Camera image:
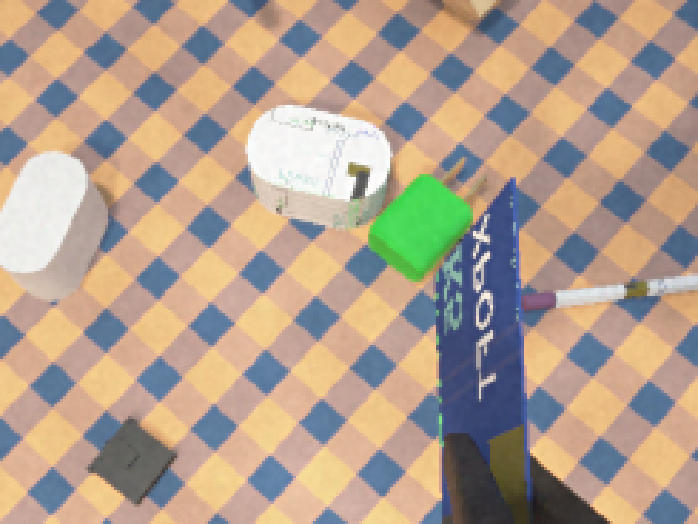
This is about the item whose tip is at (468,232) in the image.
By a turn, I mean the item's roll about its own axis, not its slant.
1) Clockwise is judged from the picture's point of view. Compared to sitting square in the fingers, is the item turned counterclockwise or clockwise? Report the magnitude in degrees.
7° clockwise
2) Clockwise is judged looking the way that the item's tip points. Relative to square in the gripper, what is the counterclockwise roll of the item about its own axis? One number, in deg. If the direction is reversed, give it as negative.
-7
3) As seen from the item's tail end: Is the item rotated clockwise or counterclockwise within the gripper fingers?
Clockwise
